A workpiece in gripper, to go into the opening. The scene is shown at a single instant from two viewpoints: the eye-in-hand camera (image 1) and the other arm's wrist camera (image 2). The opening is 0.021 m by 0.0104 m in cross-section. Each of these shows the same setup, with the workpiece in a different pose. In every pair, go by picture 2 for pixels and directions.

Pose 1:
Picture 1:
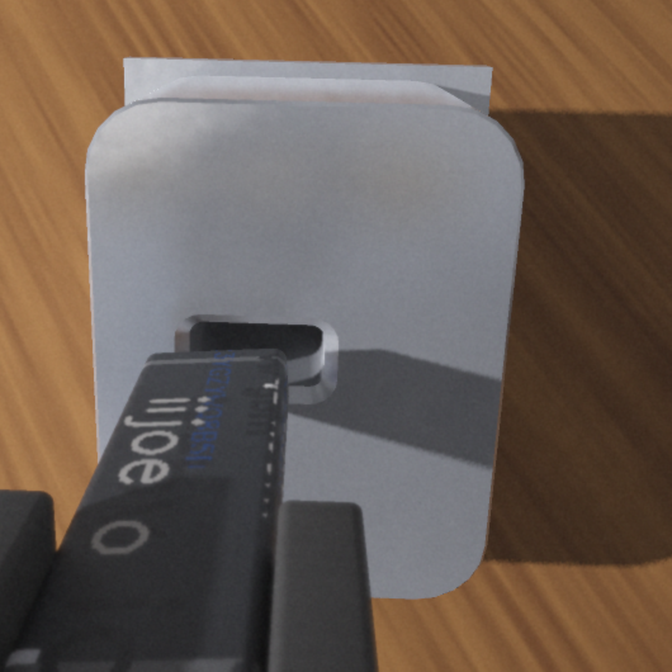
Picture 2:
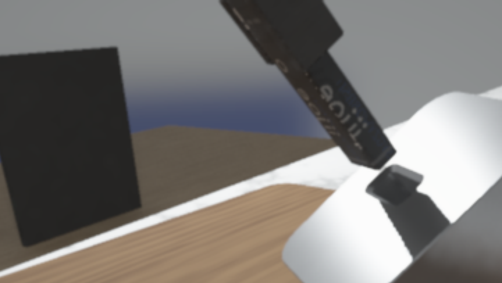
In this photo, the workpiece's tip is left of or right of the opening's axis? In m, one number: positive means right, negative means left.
0.0000
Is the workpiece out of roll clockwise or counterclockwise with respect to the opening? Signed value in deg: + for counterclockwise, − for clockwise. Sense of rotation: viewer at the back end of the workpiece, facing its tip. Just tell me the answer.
4
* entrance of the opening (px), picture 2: [393, 184]
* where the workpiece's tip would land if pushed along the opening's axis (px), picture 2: [388, 178]

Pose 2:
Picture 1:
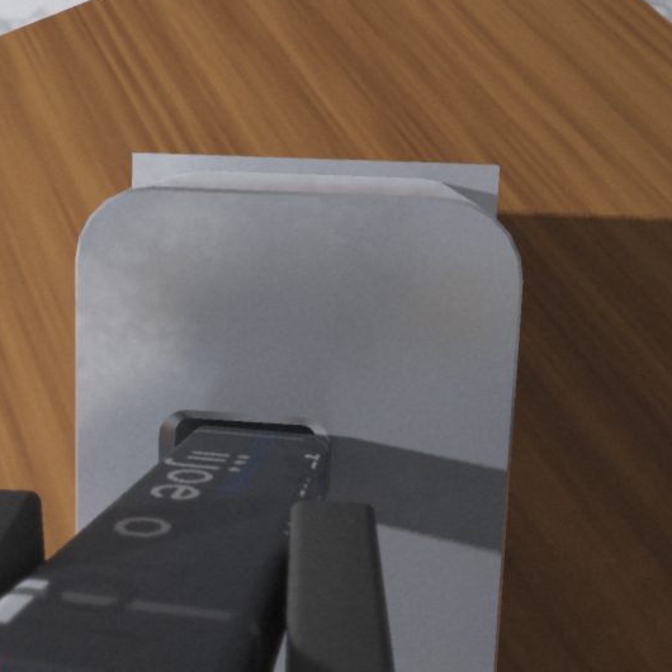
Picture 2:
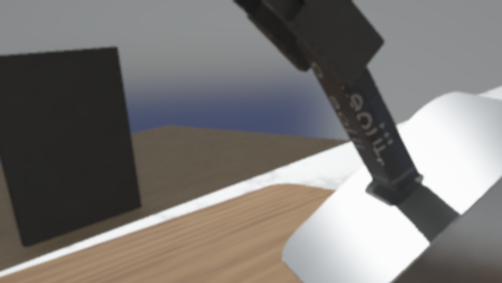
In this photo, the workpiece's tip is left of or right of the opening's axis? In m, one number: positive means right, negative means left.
0.0017
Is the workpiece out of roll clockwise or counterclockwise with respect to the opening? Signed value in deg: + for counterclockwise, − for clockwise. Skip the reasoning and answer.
0
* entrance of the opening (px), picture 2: [393, 184]
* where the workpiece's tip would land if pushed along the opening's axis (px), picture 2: [399, 183]

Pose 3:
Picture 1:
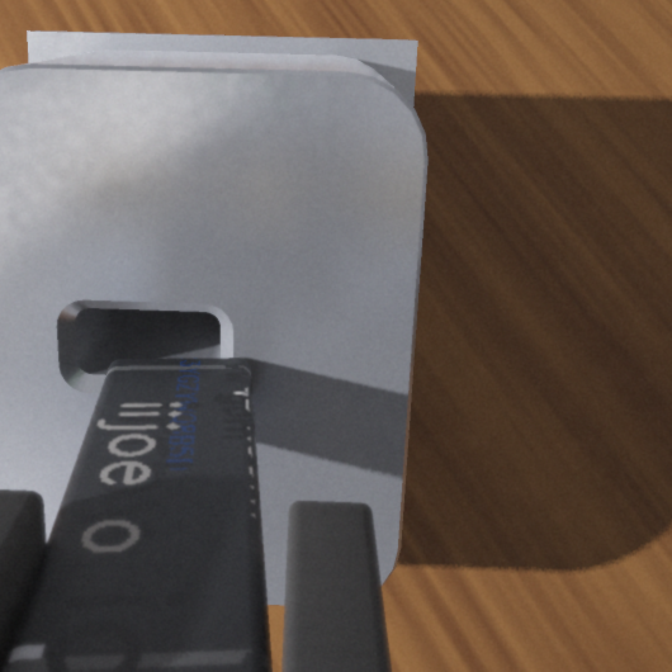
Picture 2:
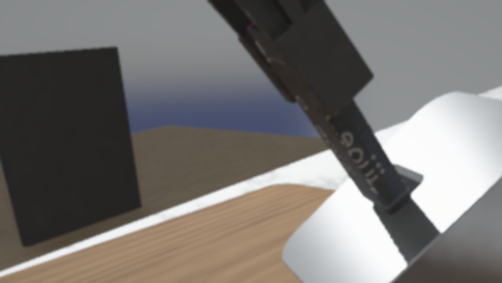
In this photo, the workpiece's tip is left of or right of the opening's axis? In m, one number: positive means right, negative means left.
-0.0037
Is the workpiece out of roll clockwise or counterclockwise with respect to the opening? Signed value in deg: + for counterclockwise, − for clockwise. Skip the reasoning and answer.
0
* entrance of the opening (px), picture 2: [393, 184]
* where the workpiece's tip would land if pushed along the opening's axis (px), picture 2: [389, 199]

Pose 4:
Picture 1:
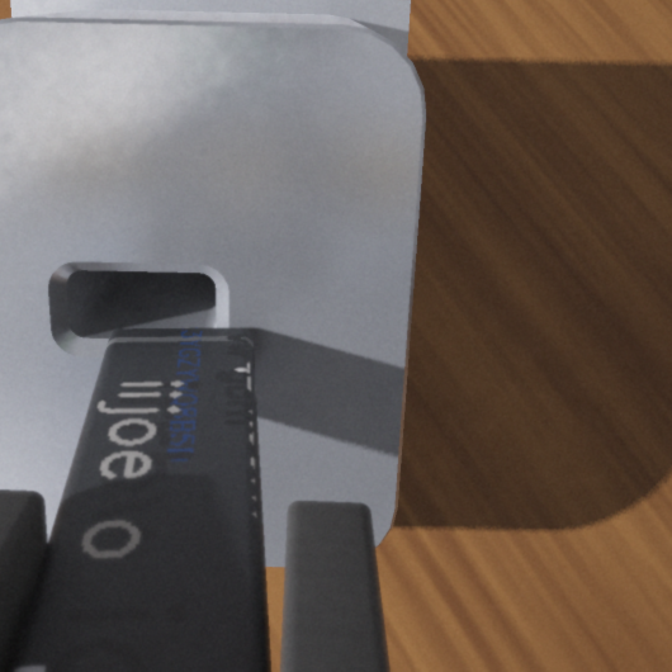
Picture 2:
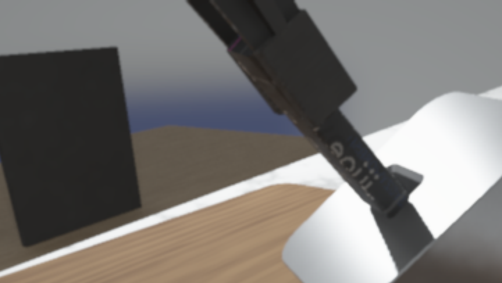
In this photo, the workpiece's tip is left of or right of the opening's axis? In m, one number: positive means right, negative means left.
-0.0046
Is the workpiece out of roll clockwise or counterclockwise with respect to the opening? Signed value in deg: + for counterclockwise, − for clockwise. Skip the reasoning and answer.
0
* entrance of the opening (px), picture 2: [393, 184]
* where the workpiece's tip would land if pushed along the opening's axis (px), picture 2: [387, 202]
